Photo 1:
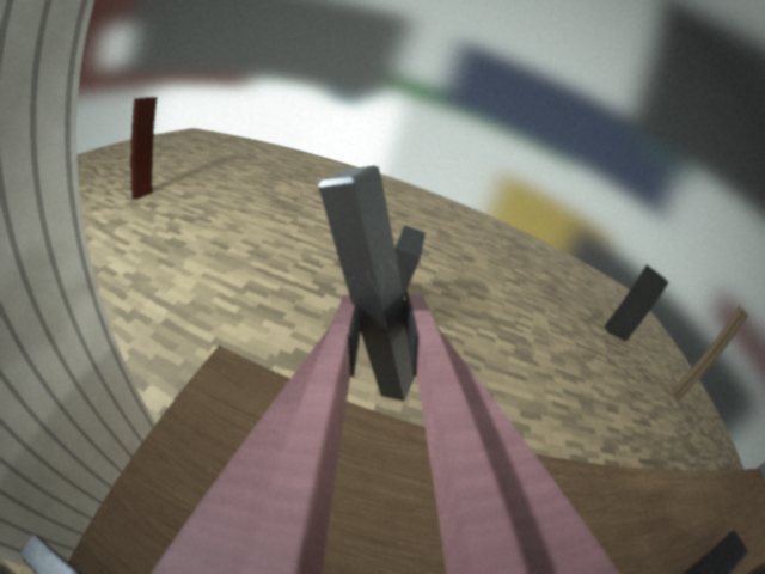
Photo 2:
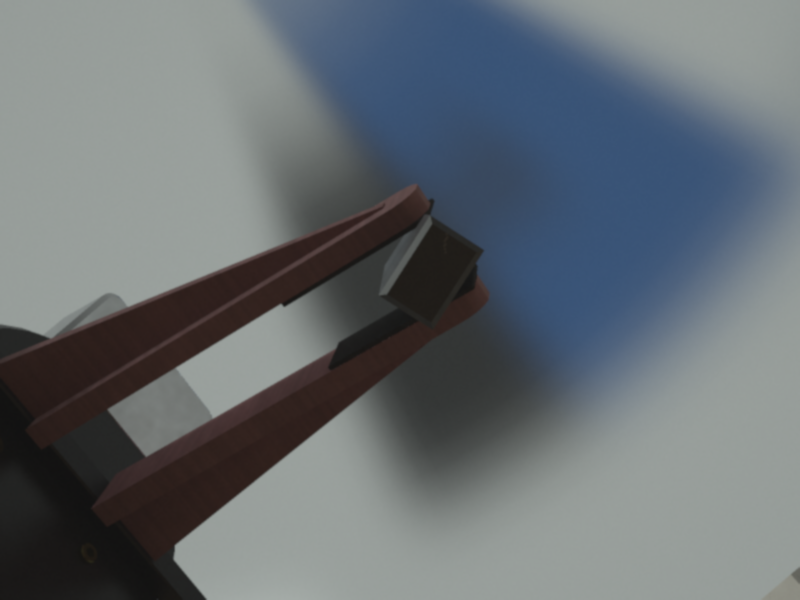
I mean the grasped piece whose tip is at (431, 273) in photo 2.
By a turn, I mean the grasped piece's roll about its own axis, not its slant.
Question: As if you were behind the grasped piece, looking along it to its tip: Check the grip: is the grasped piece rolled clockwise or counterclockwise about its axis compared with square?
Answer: Clockwise

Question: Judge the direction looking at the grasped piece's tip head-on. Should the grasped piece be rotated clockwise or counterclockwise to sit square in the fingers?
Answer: Clockwise

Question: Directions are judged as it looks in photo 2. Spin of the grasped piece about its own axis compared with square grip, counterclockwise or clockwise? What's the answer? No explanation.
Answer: Counterclockwise

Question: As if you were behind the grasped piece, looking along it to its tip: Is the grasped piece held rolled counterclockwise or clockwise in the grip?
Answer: Clockwise
